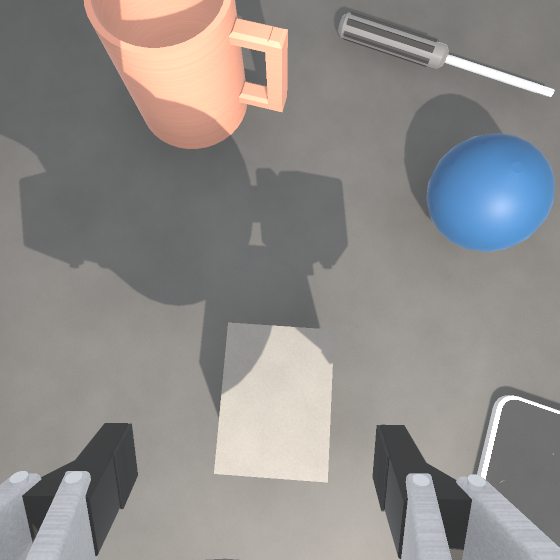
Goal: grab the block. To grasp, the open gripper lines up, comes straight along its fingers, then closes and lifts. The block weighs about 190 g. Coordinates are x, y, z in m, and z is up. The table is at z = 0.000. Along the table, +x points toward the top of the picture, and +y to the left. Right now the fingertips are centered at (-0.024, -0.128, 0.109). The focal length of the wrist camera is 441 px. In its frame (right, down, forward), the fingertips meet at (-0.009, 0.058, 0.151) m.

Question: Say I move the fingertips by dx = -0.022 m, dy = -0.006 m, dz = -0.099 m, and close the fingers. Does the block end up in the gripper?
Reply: Yes.

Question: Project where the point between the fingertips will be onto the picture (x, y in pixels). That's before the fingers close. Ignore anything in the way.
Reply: (277, 461)

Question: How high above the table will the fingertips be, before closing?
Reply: 0.010 m

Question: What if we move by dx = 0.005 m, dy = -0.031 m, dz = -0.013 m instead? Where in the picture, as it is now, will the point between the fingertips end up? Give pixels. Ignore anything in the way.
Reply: (339, 429)

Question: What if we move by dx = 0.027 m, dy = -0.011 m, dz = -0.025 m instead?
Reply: (285, 369)

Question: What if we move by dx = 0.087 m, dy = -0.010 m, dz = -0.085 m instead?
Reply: (282, 265)

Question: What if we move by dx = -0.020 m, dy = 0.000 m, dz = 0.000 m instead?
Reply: (253, 512)

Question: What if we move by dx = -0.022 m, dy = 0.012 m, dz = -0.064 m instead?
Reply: (236, 476)

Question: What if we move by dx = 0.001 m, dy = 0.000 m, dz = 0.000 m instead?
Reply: (254, 448)

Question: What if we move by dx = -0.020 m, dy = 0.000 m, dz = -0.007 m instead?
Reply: (255, 507)
